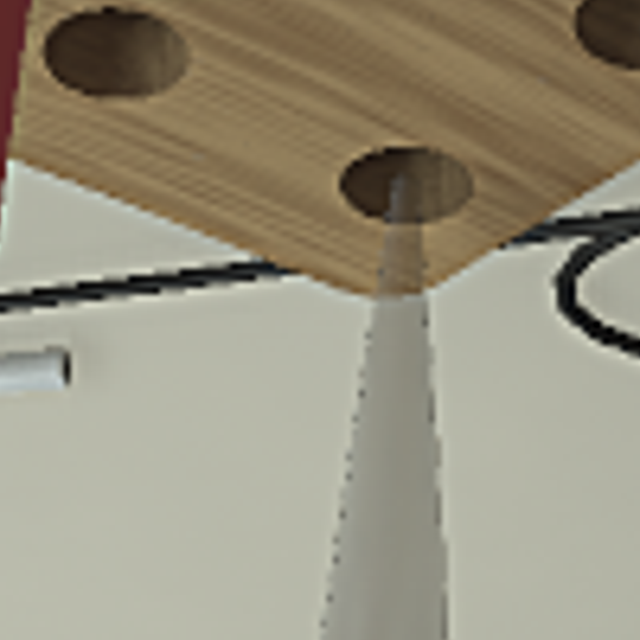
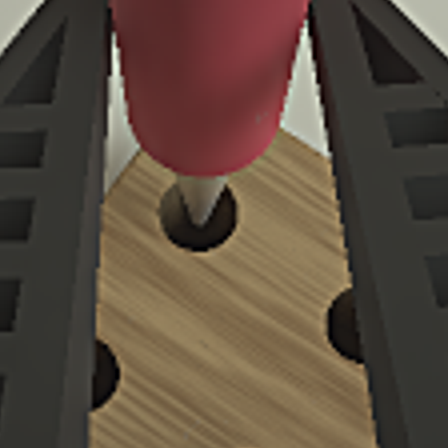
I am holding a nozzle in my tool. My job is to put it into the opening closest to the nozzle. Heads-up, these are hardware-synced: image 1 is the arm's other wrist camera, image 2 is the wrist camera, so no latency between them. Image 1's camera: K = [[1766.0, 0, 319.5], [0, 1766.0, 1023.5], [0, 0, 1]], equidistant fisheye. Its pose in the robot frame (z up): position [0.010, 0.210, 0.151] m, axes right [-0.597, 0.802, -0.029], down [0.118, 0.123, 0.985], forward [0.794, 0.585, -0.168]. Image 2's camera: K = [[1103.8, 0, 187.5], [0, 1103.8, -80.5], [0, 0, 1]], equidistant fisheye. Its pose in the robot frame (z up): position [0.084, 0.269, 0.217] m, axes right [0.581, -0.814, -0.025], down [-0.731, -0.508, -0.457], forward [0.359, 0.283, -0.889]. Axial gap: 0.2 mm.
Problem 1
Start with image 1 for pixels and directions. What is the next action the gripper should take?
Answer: Tilt the nozzle's back end 2° towards the camera, pivoting on its tip. Move the nozzle 0.0008 m away from the camera. Then guide it straight in.
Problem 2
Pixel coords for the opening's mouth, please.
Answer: (407, 186)
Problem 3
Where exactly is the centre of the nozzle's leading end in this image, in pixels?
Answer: (406, 183)
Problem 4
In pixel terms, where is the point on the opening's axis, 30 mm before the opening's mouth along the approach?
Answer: (403, 480)
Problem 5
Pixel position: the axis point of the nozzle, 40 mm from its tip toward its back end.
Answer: (387, 597)
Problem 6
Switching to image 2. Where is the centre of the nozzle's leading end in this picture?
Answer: (199, 217)
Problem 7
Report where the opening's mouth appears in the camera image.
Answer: (198, 213)
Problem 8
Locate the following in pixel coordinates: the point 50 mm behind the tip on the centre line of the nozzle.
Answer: (204, 103)
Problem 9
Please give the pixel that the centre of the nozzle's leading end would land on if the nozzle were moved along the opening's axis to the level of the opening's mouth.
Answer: (199, 218)
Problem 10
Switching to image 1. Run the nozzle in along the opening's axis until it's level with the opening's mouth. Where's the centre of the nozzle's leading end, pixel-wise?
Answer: (406, 181)
